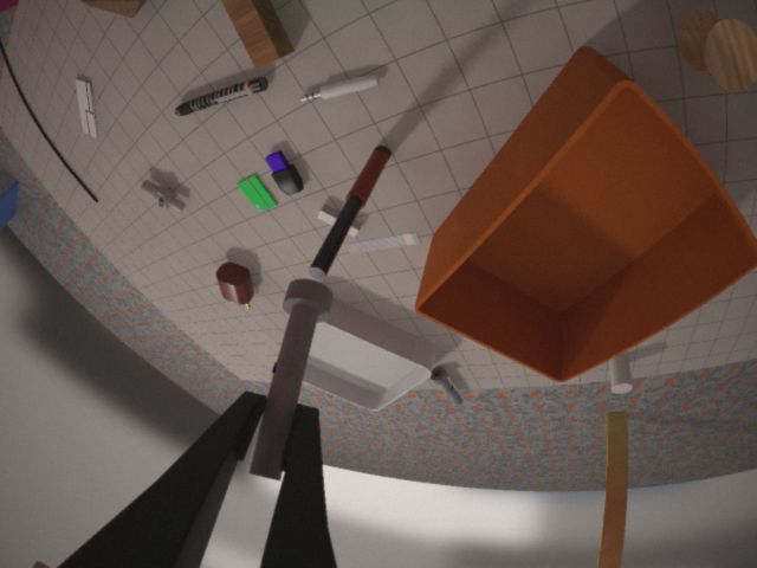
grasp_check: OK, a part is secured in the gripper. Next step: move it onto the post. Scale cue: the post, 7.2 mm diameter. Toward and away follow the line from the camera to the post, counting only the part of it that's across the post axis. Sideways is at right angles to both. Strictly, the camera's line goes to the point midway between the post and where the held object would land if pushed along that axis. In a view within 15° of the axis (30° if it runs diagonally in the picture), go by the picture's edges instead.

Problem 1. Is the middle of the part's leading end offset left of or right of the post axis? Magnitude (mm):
Right, 1.0 mm
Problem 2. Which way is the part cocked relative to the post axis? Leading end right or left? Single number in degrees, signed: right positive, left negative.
-9.6
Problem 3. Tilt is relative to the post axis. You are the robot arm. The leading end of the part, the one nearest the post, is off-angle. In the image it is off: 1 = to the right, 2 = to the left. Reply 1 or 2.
2
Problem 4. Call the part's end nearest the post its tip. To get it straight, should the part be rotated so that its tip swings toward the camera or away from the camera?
Away from the camera
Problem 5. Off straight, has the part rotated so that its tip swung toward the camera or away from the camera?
Toward the camera
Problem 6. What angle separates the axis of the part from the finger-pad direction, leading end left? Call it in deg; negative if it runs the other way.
0.0
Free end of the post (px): [316, 273]
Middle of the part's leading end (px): [310, 291]
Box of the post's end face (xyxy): [308, 267, 325, 280]
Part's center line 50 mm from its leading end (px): [276, 425]
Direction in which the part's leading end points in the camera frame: [0.14, -0.82, 0.55]
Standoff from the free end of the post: 8.9 mm
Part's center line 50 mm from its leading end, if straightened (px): [251, 414]
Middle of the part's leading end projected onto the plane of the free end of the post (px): [319, 274]
